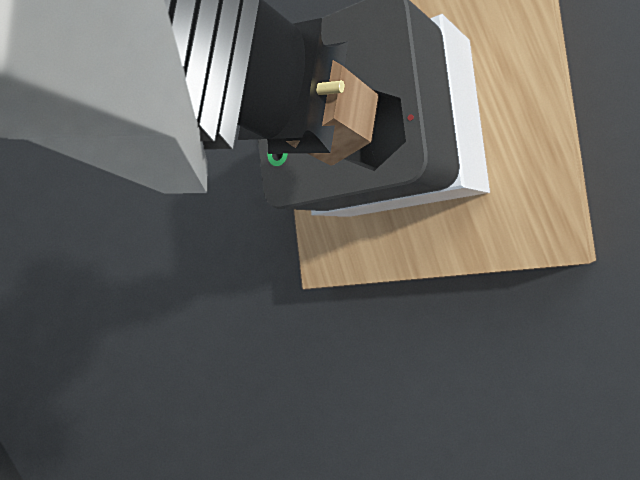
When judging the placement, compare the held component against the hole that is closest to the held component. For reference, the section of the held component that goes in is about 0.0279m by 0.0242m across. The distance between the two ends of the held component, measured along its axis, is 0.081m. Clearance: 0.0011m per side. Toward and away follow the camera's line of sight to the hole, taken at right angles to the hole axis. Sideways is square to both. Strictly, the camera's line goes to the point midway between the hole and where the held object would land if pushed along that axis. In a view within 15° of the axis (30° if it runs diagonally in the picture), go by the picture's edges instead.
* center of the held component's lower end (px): (340, 121)
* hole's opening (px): (369, 128)
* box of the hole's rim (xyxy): [335, 88, 405, 169]
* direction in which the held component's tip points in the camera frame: [0.56, 0.17, 0.81]
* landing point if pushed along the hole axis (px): (386, 136)

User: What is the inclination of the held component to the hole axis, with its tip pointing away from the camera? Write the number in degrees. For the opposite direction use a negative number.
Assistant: -5

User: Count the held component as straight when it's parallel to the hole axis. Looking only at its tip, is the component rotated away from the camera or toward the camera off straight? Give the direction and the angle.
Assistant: Toward the camera, 5°

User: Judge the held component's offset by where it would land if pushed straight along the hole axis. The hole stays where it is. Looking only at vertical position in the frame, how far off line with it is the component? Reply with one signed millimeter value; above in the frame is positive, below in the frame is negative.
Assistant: -0.7 mm

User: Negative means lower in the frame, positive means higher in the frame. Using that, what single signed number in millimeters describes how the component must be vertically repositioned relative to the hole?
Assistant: +0.7 mm

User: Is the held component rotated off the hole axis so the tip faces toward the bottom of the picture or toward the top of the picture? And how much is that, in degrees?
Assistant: down, 9 degrees

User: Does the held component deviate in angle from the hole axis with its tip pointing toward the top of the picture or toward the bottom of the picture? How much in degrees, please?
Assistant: down, 9 degrees

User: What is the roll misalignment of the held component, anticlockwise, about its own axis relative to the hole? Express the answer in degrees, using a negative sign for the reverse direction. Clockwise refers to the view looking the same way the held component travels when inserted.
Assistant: -12

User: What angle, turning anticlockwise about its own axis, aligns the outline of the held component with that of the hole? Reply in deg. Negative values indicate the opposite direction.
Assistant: 12

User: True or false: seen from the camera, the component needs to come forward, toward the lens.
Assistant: False

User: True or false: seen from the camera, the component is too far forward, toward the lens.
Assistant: True
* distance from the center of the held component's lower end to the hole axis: 7.6 mm
